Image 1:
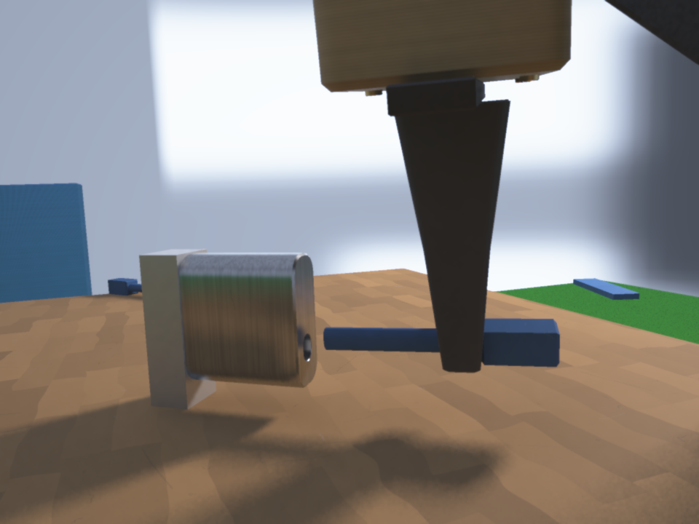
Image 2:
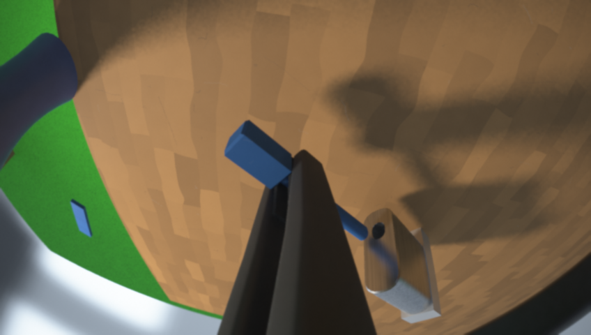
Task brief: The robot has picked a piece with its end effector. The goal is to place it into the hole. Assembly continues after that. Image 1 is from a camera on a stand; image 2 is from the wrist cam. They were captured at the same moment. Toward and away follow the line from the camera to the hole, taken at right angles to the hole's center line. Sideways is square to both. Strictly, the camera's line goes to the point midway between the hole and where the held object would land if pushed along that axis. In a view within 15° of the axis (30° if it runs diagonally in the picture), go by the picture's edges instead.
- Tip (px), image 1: (325, 338)
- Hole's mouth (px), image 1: (307, 347)
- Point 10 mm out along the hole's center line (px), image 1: (334, 348)
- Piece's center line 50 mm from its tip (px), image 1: (468, 341)
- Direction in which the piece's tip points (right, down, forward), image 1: [-0.97, 0.02, 0.25]
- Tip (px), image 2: (363, 233)
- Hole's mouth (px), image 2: (378, 230)
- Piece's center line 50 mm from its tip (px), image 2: (290, 178)
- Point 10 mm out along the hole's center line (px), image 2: (368, 221)
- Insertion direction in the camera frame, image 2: [0.67, 0.60, 0.44]
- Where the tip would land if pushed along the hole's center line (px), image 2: (367, 237)
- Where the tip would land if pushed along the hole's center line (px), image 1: (313, 337)
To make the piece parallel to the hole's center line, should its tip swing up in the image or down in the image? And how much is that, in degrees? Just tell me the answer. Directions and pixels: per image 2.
Down, 3°
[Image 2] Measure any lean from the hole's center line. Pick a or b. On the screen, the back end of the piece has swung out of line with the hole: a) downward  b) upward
a
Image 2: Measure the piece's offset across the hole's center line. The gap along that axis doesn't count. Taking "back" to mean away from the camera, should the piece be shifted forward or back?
forward
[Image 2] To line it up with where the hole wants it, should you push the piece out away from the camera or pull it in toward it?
Pull in
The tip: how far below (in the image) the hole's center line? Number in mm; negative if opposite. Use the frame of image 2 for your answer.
6
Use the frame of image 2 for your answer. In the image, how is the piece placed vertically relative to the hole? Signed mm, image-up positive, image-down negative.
-6 mm
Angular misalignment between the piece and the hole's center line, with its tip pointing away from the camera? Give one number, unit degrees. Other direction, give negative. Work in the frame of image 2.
-1
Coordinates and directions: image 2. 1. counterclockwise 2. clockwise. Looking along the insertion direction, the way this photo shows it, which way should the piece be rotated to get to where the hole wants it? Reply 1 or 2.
2
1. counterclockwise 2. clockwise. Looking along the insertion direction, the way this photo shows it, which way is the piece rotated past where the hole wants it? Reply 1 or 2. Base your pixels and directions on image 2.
1
